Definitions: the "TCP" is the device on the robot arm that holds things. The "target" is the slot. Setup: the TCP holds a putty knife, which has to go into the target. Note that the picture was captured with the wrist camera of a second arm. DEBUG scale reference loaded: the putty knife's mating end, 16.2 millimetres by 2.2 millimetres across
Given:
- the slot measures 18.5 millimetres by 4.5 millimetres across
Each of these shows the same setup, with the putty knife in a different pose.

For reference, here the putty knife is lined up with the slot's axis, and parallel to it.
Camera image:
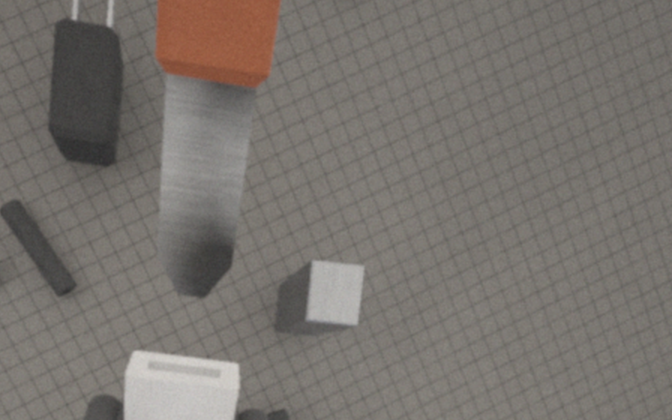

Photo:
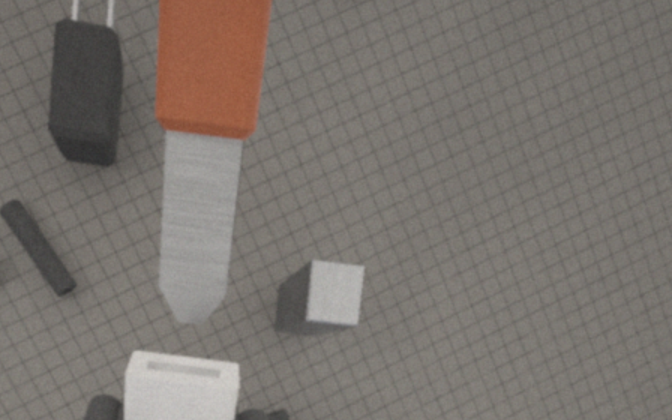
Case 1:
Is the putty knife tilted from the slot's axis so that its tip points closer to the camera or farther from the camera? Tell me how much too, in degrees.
5 degrees closer

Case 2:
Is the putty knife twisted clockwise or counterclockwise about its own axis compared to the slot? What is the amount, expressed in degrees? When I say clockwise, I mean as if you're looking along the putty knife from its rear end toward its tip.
10 degrees clockwise

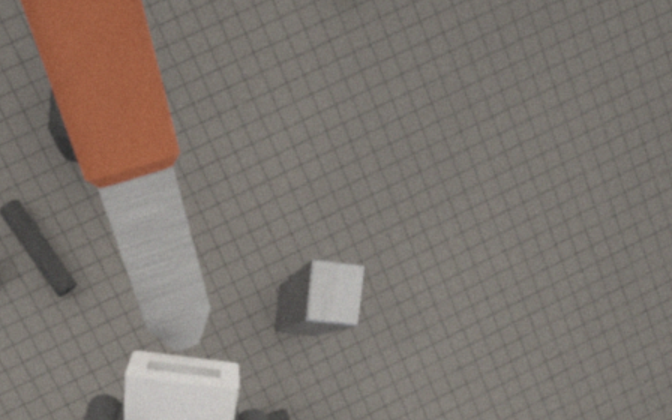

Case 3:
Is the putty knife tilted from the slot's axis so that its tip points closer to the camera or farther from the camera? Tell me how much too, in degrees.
0 degrees

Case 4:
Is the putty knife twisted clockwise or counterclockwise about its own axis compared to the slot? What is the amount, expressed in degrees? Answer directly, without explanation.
17 degrees counterclockwise

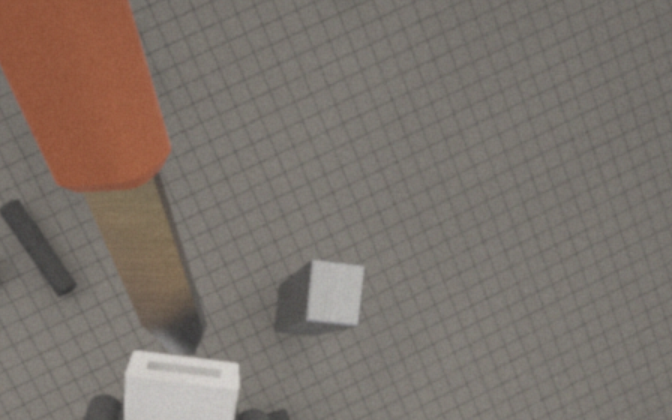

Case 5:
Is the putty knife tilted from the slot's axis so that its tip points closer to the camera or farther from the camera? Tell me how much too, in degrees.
13 degrees farther

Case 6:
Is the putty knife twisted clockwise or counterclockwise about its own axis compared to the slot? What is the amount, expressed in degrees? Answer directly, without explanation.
24 degrees clockwise

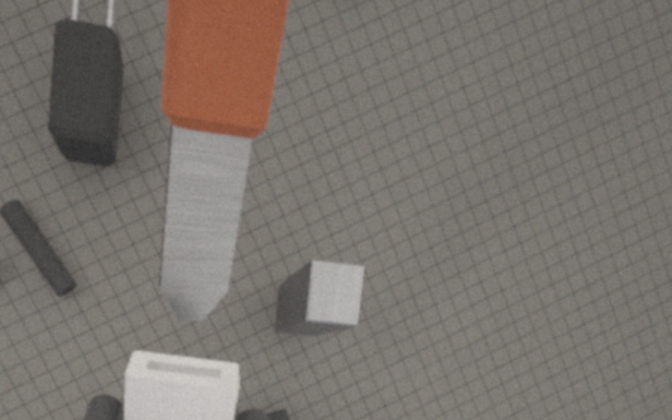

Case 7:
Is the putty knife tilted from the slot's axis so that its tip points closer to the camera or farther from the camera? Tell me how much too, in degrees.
1 degree farther

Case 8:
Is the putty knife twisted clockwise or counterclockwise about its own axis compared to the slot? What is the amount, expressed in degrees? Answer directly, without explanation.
17 degrees counterclockwise

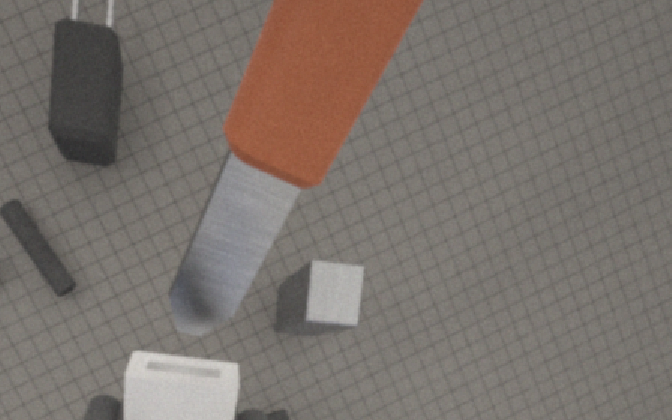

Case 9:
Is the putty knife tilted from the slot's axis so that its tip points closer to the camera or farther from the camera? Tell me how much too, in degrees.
8 degrees farther

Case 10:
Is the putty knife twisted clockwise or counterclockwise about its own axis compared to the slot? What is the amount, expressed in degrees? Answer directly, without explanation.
16 degrees counterclockwise

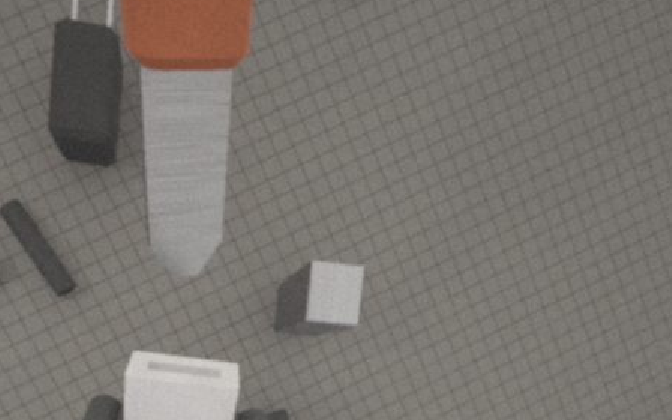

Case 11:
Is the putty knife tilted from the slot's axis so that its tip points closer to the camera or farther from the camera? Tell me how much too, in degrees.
13 degrees farther

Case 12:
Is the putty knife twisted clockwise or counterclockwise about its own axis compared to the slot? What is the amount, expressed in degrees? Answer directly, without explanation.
22 degrees counterclockwise

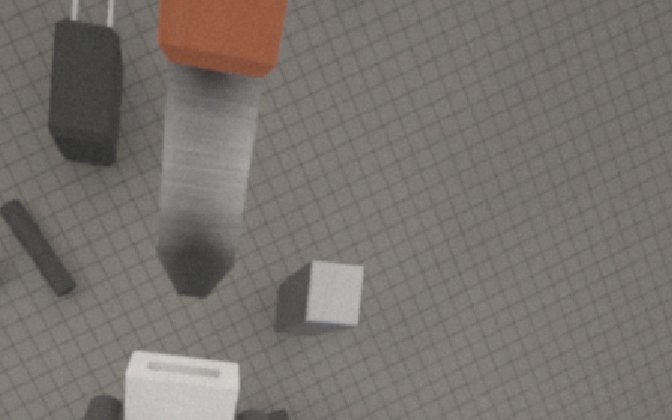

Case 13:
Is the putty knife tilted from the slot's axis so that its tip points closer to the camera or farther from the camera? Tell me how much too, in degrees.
0 degrees

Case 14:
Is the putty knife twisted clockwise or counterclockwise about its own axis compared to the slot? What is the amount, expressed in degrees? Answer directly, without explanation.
2 degrees counterclockwise
